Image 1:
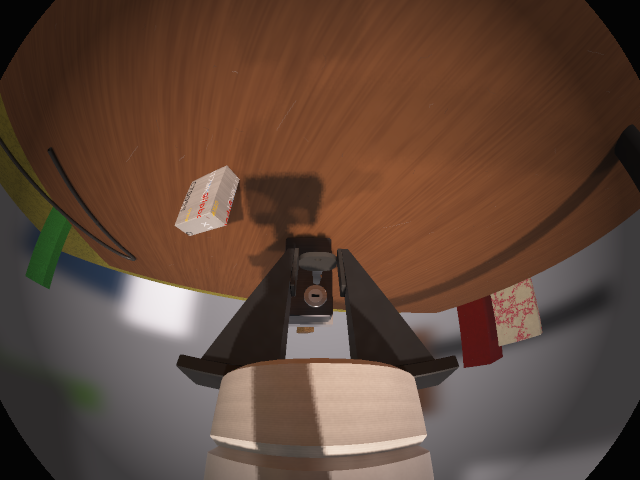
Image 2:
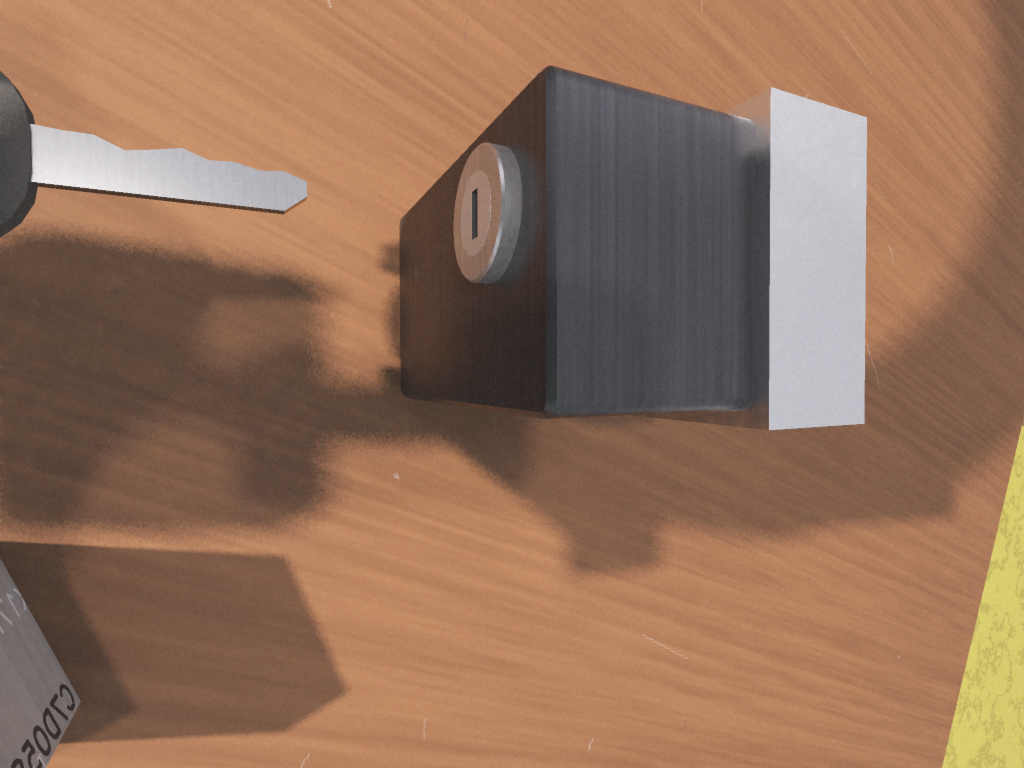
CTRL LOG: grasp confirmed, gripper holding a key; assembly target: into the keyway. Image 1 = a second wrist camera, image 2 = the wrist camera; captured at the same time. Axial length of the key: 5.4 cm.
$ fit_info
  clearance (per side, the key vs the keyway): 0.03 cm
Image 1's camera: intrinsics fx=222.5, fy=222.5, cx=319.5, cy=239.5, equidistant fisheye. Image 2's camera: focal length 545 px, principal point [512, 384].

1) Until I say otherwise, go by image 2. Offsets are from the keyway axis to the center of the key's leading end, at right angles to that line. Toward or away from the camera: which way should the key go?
Toward the camera
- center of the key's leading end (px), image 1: [317, 283]
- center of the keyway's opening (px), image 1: [315, 295]
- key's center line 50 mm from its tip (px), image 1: [318, 257]
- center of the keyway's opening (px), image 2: [474, 214]
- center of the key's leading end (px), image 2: [306, 191]
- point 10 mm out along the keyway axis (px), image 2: [412, 206]
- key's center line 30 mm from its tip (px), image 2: [40, 155]
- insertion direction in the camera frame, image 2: [0.90, -0.01, 0.43]
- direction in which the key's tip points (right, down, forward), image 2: [0.90, -0.01, 0.43]
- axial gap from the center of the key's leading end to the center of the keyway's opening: 24.4 mm
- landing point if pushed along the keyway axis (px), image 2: [466, 212]
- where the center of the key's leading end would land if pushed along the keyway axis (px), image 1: [317, 291]
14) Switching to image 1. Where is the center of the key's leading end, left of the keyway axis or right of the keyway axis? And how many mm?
right, 1.3 mm
